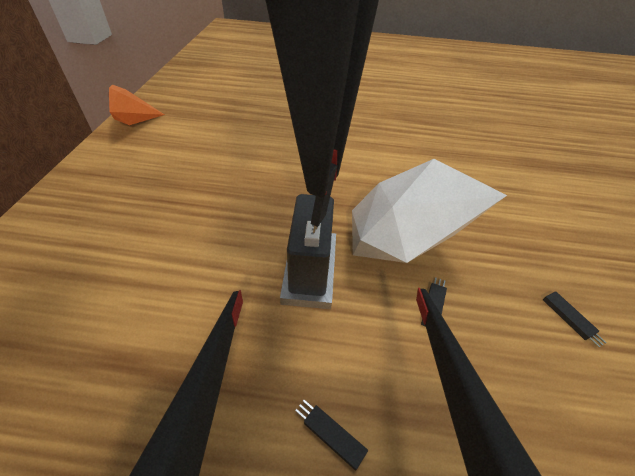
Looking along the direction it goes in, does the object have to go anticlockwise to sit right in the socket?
Yes
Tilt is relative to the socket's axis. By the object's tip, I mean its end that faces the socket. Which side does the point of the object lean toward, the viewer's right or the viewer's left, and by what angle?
The viewer's left, 6°
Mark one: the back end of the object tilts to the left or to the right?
right
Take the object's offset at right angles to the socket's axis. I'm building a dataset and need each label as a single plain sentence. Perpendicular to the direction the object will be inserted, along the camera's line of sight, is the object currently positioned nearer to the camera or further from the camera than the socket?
It is positioned nearer to the camera.
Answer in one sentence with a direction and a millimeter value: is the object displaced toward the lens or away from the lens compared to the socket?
It is displaced 6.7 mm toward the lens.
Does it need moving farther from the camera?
Yes.
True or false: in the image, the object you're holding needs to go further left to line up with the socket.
True
